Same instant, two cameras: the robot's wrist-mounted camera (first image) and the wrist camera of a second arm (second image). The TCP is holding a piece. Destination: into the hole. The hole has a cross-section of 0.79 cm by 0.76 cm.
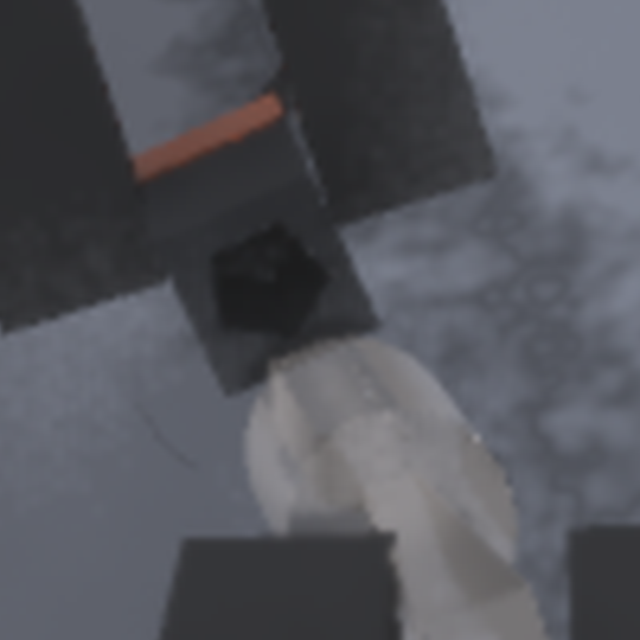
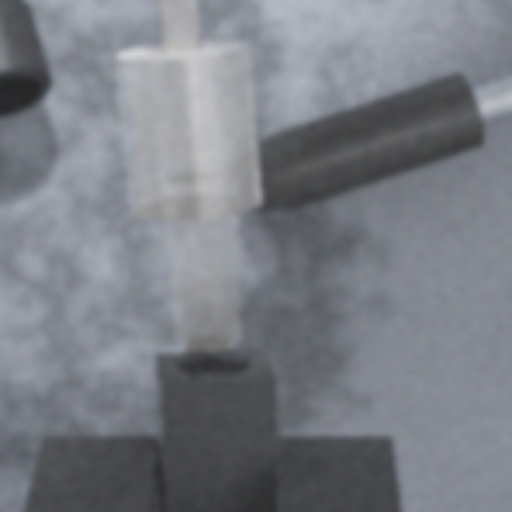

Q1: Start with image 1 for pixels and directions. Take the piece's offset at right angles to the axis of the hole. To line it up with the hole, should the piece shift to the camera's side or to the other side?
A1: the camera's side

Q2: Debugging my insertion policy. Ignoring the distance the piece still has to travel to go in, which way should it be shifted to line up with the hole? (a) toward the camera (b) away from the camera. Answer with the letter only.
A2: a

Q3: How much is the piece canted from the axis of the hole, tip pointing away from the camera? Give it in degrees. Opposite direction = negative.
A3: 1

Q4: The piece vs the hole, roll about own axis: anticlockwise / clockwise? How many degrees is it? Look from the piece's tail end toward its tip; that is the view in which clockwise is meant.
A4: Clockwise, 5°

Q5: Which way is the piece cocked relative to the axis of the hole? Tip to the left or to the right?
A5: Left

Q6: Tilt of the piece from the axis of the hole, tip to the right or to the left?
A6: Left
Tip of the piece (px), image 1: (315, 388)
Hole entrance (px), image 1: (268, 286)
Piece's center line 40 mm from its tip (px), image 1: (437, 585)
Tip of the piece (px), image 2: (208, 343)
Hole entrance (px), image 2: (213, 364)
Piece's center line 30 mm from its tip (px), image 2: (182, 52)
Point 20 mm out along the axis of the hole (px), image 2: (208, 164)
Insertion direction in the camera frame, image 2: [0.02, 0.98, 0.19]
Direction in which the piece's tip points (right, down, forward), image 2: [0.08, 0.97, 0.21]
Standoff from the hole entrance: 0.3 mm
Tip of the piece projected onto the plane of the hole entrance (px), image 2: (208, 346)
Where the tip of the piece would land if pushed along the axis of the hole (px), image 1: (315, 387)
